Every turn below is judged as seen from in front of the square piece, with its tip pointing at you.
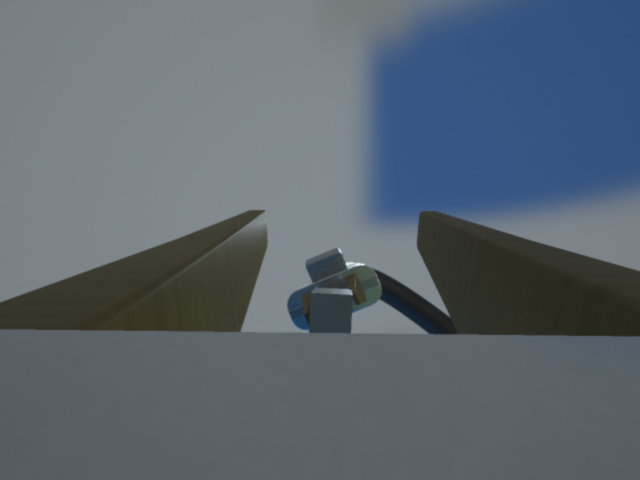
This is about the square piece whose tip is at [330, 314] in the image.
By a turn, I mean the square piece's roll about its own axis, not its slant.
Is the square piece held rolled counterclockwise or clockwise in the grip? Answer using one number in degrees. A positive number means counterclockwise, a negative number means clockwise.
-25.0
